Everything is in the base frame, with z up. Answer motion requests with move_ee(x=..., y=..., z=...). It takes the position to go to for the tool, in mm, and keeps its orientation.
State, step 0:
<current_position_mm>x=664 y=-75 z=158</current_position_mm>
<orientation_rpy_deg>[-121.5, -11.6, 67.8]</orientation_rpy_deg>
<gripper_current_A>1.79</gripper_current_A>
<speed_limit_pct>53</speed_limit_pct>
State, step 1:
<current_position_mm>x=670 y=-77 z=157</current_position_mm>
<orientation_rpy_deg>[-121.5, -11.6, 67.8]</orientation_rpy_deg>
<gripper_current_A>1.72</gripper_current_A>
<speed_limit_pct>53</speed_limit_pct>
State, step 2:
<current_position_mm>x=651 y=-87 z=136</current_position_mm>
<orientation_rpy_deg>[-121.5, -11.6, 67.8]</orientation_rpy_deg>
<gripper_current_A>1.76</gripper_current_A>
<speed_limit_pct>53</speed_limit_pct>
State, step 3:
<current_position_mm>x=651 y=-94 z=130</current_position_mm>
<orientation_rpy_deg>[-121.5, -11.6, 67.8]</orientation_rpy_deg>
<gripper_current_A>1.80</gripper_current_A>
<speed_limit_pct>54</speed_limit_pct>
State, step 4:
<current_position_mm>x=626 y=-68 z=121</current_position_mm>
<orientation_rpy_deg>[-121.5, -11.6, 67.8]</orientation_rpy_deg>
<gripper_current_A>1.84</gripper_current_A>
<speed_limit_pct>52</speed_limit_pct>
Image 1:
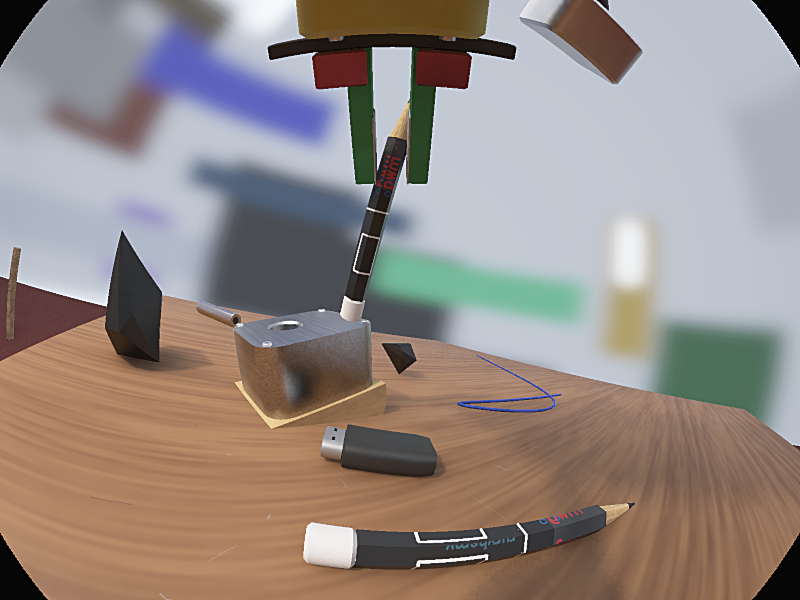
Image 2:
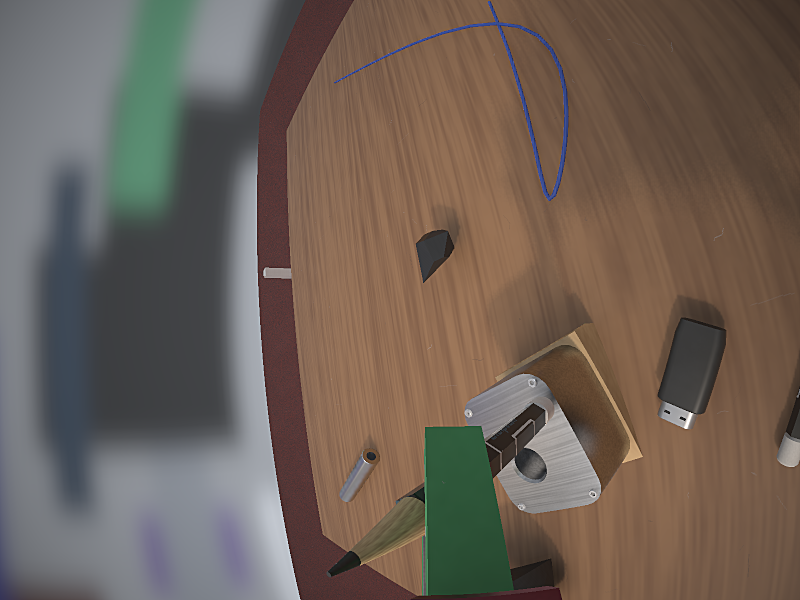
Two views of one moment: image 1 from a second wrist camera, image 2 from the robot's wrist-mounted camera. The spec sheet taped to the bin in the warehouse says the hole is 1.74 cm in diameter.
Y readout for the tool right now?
-68

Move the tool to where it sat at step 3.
move_ee(x=651, y=-94, z=130)
